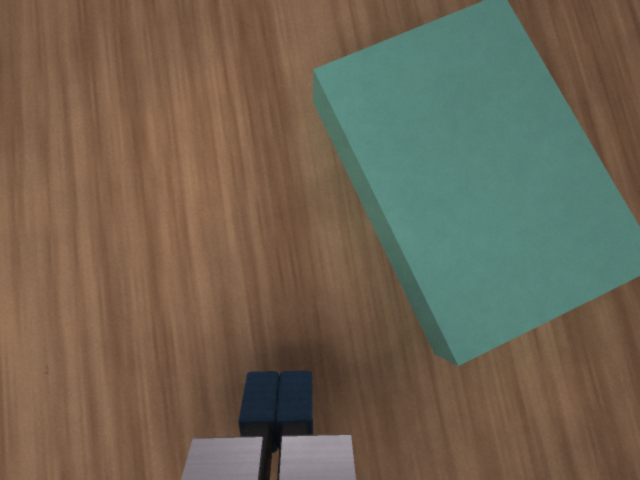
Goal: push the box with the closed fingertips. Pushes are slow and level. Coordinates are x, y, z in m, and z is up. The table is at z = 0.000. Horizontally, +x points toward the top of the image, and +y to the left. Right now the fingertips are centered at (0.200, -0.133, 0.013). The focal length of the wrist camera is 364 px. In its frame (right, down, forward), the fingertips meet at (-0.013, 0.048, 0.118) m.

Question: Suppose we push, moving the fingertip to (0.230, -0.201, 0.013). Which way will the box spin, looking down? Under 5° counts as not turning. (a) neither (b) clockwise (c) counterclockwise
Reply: c
